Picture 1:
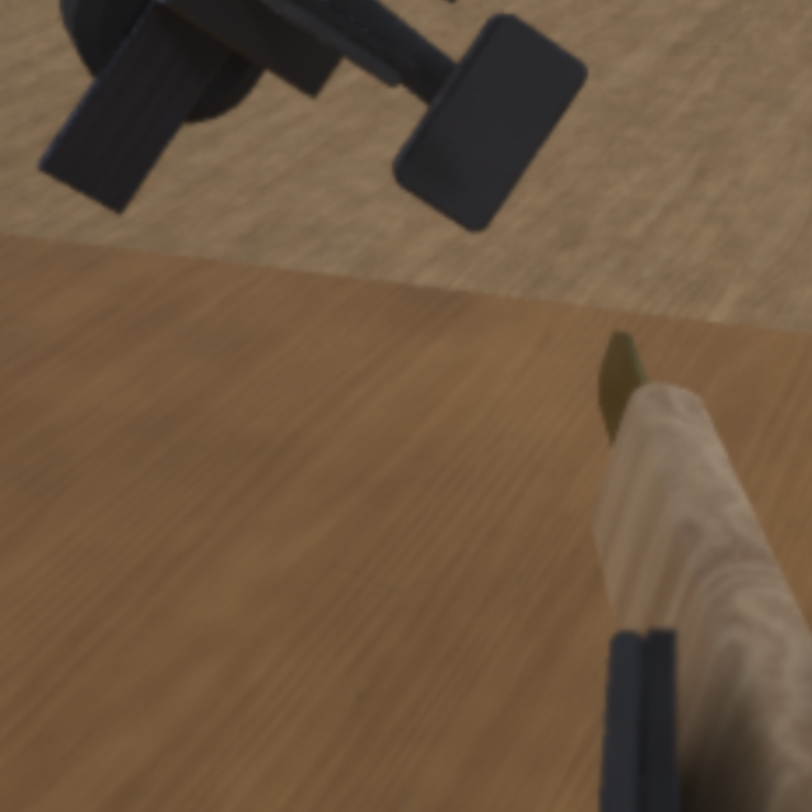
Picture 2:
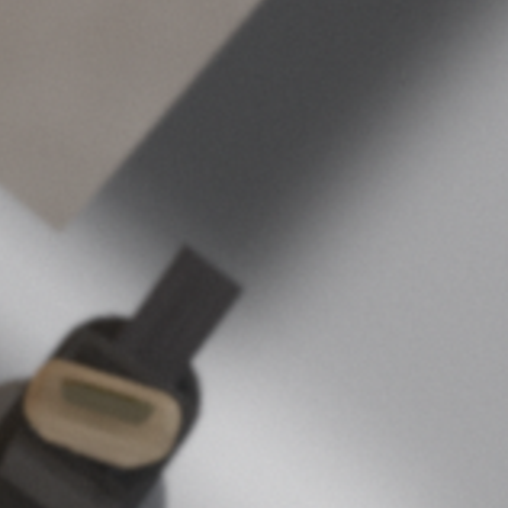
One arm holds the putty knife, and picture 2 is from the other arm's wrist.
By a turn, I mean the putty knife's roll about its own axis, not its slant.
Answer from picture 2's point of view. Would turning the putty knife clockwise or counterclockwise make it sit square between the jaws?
clockwise

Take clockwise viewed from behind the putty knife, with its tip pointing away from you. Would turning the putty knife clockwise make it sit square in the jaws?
no

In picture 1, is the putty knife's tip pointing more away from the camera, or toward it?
away
